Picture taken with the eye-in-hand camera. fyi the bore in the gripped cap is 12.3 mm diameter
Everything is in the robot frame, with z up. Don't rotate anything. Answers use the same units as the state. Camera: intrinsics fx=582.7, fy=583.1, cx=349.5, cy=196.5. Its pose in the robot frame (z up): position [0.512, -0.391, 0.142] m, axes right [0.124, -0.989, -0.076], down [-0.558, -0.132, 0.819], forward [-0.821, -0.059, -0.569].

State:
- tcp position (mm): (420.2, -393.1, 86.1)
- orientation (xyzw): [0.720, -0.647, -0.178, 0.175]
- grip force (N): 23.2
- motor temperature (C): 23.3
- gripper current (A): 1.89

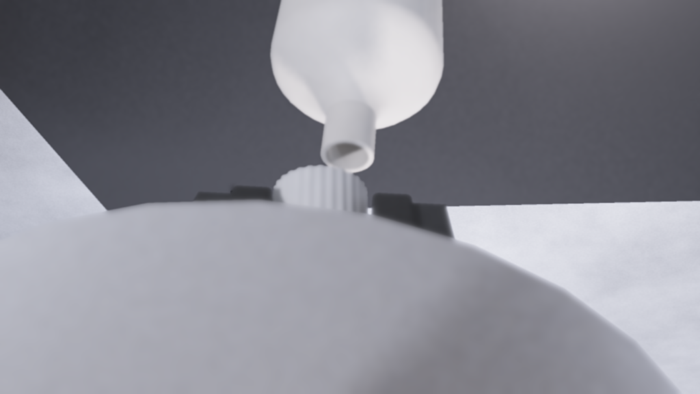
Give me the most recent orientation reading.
[0.720, -0.647, -0.178, 0.175]
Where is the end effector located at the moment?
(420.2, -393.1, 86.1)
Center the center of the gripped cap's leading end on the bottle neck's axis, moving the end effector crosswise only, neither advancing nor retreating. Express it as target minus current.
(-0.5, -4.5, 0.0)
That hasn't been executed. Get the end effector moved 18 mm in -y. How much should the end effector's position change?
(0.0, -18.0, 0.0)
